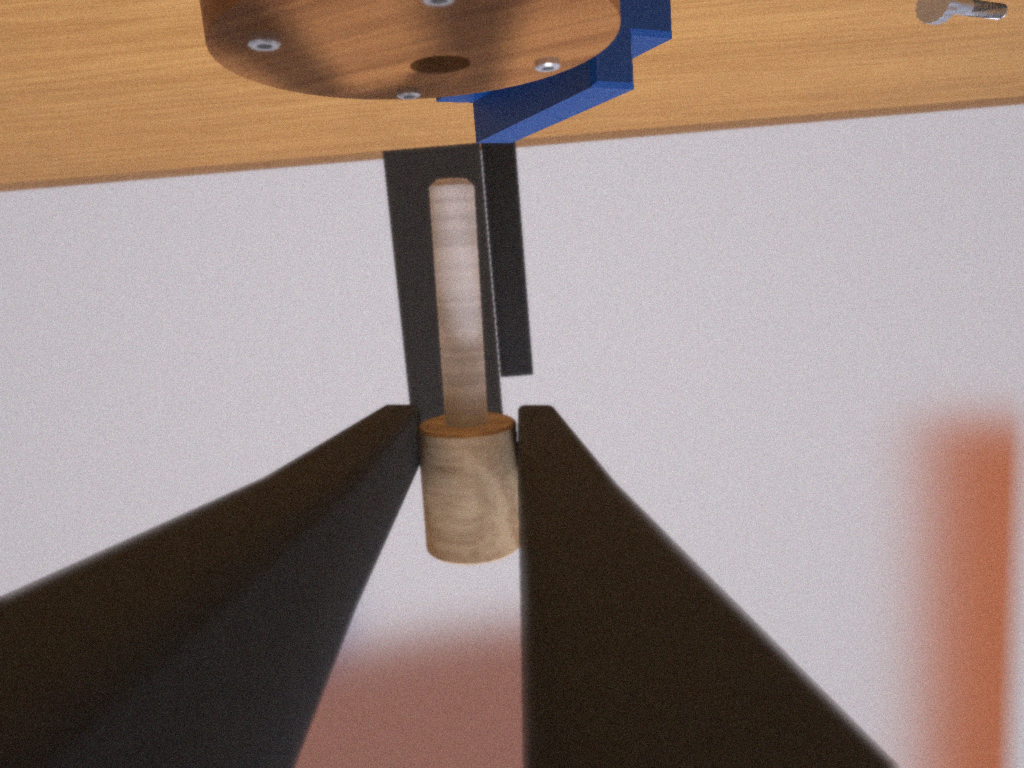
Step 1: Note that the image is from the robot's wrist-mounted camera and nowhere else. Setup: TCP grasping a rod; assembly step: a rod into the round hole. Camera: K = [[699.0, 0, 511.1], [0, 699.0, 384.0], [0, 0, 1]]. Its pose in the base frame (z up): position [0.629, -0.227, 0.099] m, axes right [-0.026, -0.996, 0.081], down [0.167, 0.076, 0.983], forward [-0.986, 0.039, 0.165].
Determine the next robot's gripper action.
Shift the rod 1.0 mm toward the viewer. Then guide it straight in.
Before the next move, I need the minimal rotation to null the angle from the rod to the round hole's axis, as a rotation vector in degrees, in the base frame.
[2, 1, 0]
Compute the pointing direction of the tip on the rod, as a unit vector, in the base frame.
[0.02, -0.03, -1.00]
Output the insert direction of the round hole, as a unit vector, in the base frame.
[0.00, 0.00, -1.00]
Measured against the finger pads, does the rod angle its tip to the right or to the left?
Left
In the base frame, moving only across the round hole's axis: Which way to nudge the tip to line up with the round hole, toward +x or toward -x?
+x
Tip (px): [451, 179]
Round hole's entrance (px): [440, 64]
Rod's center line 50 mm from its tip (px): [468, 443]
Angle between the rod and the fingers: 92°
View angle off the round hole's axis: 75°
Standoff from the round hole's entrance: 19.6 mm
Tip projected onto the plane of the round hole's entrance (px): [440, 66]
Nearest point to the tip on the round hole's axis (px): [450, 179]
